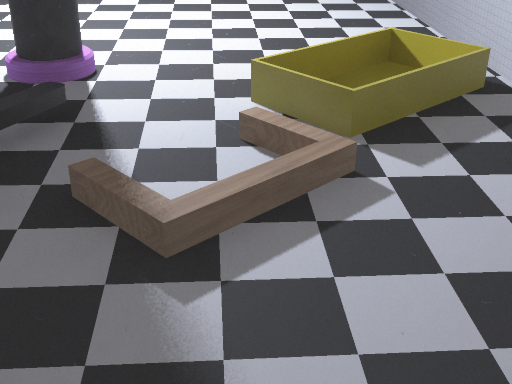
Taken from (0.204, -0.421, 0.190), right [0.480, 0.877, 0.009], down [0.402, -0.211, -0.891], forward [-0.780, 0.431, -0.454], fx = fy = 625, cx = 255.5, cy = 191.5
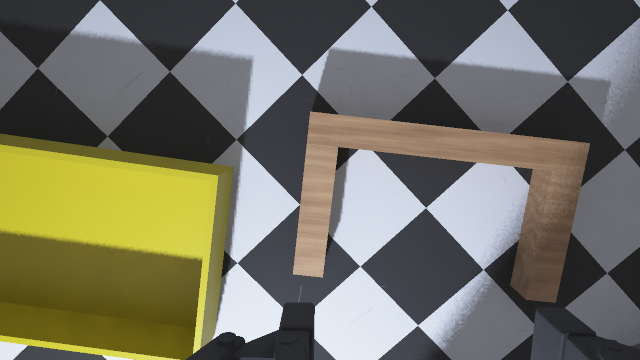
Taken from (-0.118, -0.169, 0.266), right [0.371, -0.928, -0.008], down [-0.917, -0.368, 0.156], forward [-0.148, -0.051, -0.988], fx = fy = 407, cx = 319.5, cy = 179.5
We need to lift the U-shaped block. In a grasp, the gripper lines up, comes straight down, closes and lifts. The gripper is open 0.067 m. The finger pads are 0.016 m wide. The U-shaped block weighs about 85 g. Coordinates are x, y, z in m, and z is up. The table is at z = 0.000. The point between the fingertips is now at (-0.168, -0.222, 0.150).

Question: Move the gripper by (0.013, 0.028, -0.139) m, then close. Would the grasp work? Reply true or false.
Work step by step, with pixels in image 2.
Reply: Open fingertips: (286, 184) and (391, 186)
Their height above the table: 0.010 m
Way in: clear.
The fingers overlap it by 0.012 m from their tips.
Width at the pads: 0.019 m
Once gripped, the pads press on it head-on.
Weight: about 85 g
Center of mass: (436, 181), 0.074 m horizontally from the middle of where it's gripped
The pads can hold that.
Answer: true

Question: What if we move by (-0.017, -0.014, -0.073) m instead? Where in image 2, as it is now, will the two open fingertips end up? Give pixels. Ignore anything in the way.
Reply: (331, 292) and (467, 294)

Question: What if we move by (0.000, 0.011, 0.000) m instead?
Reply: (282, 318) and (501, 323)

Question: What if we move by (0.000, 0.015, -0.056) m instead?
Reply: (284, 251) and (436, 254)

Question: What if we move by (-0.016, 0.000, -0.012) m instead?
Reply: (298, 353) and (494, 356)

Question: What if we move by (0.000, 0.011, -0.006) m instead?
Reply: (283, 310) and (493, 314)
